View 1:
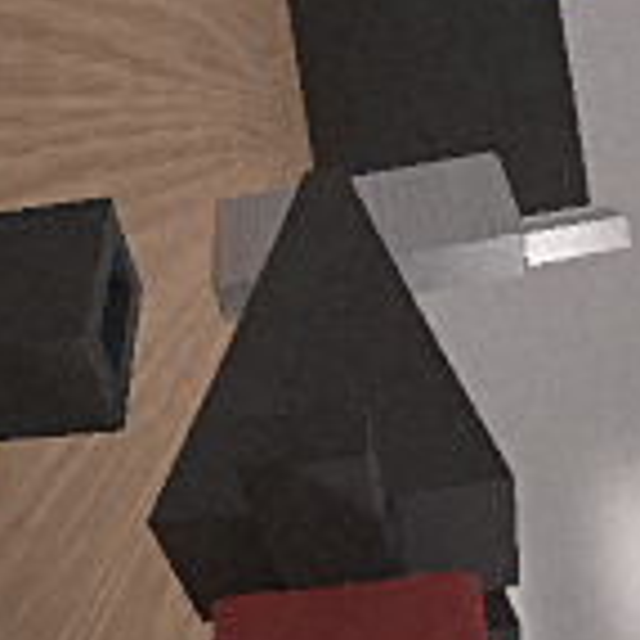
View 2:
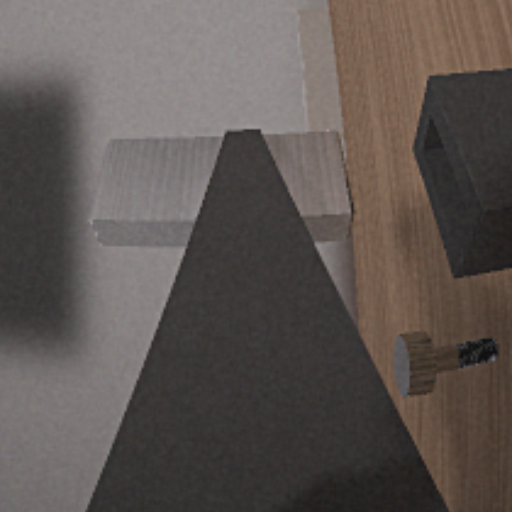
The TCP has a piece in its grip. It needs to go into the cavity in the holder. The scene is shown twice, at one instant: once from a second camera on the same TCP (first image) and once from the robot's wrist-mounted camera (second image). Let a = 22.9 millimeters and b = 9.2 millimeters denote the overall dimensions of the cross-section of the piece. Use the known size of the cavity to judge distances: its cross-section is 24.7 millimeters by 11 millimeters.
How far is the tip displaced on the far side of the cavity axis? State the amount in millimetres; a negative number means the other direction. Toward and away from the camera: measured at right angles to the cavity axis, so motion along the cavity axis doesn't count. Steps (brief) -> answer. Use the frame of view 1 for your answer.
View 1: tip at (218, 261), cavity at (116, 309)
View 2: tip at (345, 183), cavity at (442, 174)
Let g be the gap along the axis, d the offset away from view 1's camera, and s the offset downward in view 1
s ≈ -5.9 mm
In view 1 it looks 18.7 mm out along the axis: 0.96 g + 0.28 d = 18.7
In view 2 it looks -0.3 mm across the axis (down is positive): -1.0 d + 0.02 s = -0.3
Solving: g = 19.4 mm, d = 0.2 mm
So: 0.2
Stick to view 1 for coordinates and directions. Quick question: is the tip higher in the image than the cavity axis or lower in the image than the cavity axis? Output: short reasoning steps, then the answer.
Tip at (218, 261), cavity at (116, 309)
Gap along the axis ≈ 19.4 mm
Pushed straight in, it lands at (112, 276)
Its miss has a component of 33.7 px up in the image
Scale that way ≈ 5.7 px/mm
Offset = 33.7 / 5.7 = 5.9 mm
So: higher
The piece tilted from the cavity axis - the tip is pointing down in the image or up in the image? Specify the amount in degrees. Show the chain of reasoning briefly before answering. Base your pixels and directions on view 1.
Tip at (218, 261)
50 mm back along its center line: (502, 211)
If it were straight, that would be at (503, 216)
The difference has a component of 4.8 px up in the image
At about 5.8 px/mm, that's 4.8 / 5.8 = 0.8 mm
Its back end leans asin(0.8 / 50) = 1° that way, so its tip points down in the image
So: down, 1°
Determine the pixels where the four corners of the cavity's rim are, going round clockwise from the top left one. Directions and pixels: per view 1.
(116, 241), (132, 285), (118, 381), (98, 336)
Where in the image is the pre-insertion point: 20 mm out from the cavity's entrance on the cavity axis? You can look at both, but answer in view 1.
(226, 295)
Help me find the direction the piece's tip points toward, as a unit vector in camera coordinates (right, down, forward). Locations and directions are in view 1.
[-0.98, 0.17, -0.03]
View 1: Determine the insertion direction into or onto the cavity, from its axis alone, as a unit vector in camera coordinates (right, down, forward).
[-0.99, 0.16, -0.01]
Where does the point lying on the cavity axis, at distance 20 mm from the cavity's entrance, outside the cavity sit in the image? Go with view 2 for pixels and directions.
(347, 184)
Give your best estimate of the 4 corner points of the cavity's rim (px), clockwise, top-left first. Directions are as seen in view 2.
(430, 114), (466, 205), (452, 238), (422, 150)
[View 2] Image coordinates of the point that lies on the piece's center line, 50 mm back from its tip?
(109, 190)
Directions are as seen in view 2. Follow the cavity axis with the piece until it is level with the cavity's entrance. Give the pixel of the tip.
(432, 174)
